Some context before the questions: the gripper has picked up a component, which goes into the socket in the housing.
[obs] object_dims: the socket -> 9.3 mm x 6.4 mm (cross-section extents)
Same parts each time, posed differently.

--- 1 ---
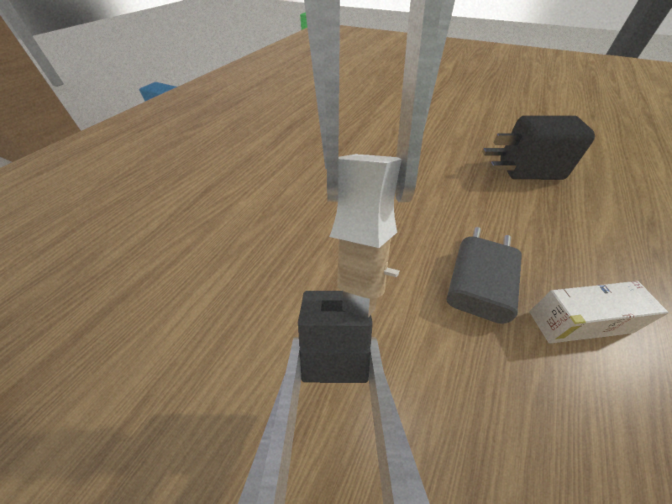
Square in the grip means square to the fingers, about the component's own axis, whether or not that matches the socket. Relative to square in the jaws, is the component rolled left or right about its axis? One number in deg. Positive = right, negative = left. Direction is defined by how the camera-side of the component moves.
-30
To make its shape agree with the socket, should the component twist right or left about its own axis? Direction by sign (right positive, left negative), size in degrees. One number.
30
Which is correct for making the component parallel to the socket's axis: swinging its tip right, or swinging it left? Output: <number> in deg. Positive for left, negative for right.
-1
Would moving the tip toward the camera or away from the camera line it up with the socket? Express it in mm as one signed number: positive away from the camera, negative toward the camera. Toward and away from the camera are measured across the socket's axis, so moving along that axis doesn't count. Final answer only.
3.3
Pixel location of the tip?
(358, 310)
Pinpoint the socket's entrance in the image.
(335, 305)

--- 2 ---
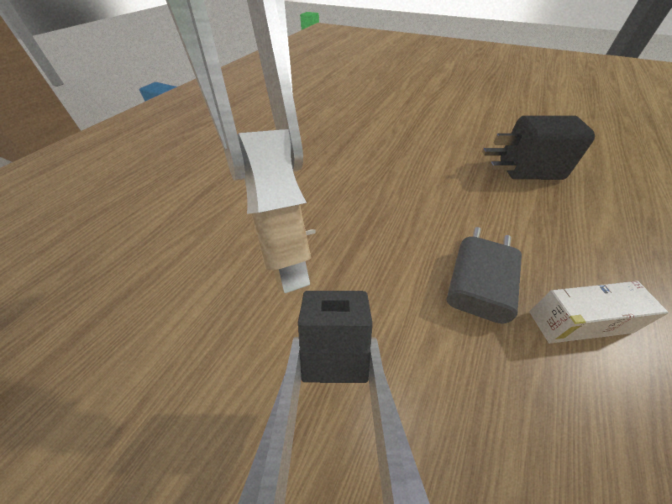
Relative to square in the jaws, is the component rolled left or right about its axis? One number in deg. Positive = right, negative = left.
5
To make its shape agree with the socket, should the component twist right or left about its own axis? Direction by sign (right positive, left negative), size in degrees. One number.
-31
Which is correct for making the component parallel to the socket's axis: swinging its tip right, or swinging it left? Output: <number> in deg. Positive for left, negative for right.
10
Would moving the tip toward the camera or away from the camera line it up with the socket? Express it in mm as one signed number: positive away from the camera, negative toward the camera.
-1.5
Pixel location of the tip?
(294, 287)
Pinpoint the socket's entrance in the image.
(335, 305)

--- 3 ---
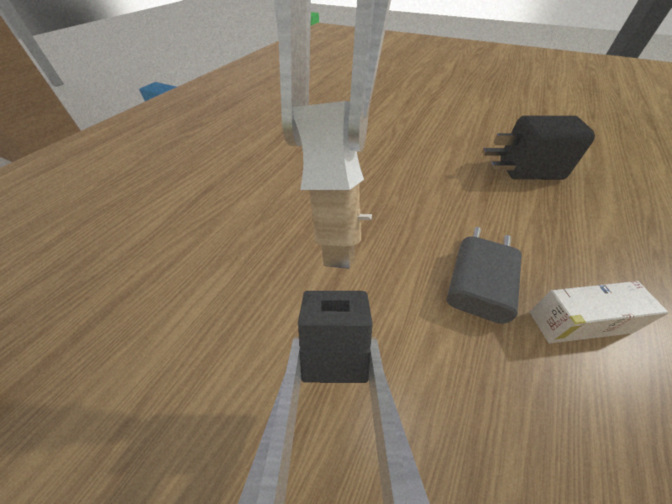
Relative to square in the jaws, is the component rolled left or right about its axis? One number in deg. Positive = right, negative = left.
-6
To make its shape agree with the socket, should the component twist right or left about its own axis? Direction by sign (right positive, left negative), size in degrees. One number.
20
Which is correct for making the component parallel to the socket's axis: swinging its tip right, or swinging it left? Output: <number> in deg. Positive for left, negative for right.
5
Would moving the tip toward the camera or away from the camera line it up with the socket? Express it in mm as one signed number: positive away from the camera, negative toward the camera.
-4.8
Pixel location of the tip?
(339, 263)
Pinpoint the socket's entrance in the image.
(335, 305)

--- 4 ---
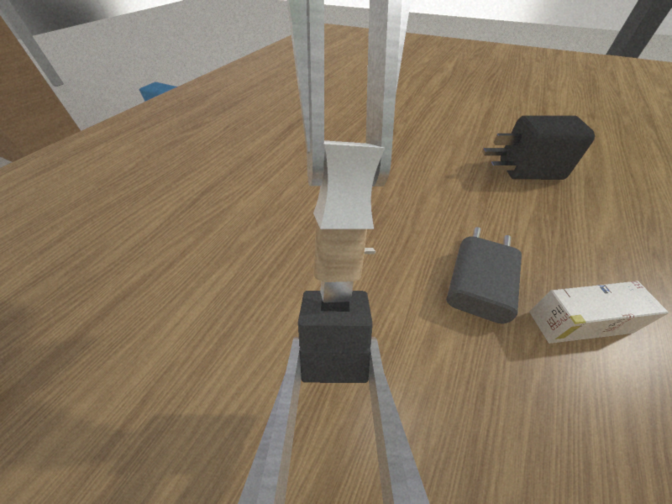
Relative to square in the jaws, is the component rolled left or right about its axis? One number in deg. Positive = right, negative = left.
0
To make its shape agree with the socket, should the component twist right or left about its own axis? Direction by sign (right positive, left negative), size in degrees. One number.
-11
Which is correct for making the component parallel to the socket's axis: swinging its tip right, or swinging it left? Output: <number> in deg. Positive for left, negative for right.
-4
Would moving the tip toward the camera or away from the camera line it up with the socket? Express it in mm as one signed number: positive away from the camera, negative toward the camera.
1.3
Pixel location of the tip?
(335, 297)
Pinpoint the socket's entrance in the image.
(335, 305)

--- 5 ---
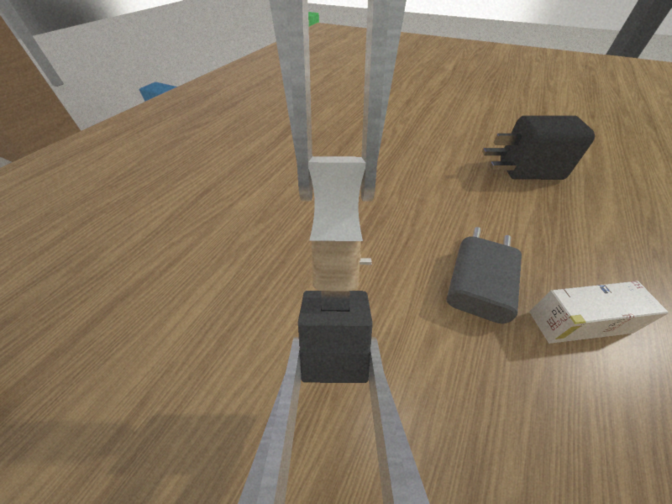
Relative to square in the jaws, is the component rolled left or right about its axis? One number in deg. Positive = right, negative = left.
0
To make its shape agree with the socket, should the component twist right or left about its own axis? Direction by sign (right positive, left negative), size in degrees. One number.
0
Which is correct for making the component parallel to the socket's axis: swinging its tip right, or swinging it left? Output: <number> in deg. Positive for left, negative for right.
0
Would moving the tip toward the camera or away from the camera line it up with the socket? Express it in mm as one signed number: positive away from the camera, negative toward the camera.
-0.1
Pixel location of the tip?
(335, 305)
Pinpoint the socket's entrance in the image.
(335, 305)

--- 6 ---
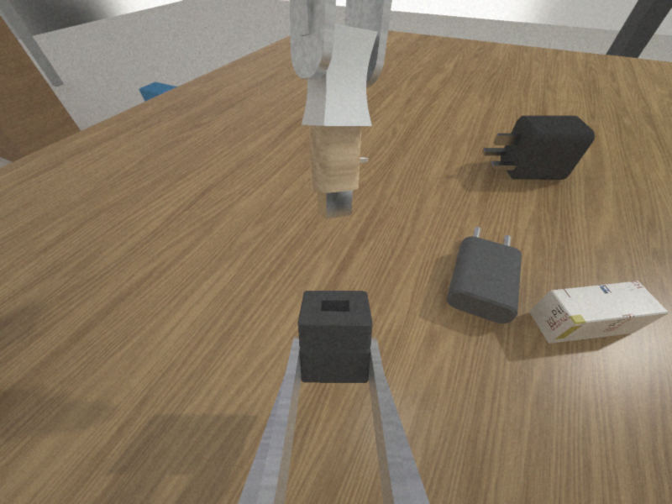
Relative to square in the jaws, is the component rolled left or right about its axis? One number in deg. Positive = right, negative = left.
-12
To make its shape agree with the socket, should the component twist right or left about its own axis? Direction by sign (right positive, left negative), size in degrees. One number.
-29
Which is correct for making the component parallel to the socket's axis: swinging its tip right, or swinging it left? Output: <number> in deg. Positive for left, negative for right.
0
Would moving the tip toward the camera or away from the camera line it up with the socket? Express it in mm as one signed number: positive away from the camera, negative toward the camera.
-8.4
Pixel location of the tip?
(334, 214)
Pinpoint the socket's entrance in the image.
(335, 305)
